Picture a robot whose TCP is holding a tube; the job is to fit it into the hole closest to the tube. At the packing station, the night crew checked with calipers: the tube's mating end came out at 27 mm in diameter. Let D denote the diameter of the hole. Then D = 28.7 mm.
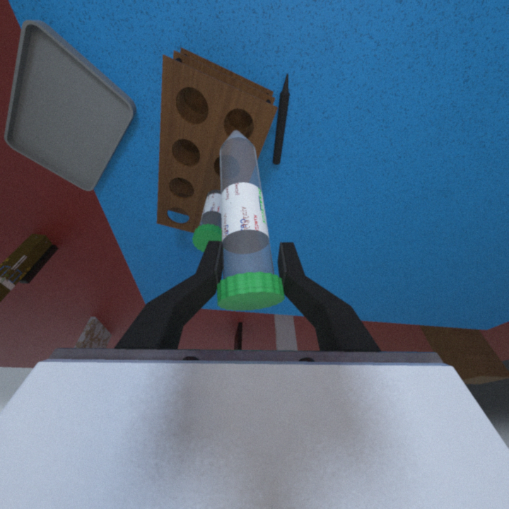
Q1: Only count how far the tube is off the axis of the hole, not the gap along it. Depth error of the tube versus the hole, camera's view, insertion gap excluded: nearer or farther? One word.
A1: nearer
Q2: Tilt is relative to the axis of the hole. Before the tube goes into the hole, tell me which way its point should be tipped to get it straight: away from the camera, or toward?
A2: Away
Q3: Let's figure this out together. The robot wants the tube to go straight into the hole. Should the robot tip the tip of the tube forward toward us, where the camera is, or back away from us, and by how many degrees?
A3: Back away from us, 12.5 degrees.
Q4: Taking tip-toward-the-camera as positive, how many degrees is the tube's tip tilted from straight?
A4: 12.5 degrees
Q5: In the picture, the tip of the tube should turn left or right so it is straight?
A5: right
